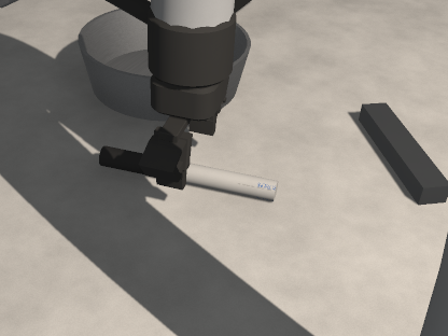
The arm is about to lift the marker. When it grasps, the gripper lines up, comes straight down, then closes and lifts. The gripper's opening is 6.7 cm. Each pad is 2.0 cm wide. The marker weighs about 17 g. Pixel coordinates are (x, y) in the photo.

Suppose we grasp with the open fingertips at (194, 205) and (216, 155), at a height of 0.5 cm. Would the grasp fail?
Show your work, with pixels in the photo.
Way in: clear.
The fingers overlap it by 1.1 cm from their tips.
Width at the pads: 1.5 cm
Once gripped, the pads press on it head-on.
Weight: about 17 g
Center of mass: (186, 172), 1.6 cm horizontally from the middle of where it's gripped
The pads can hold that.
Answer: No
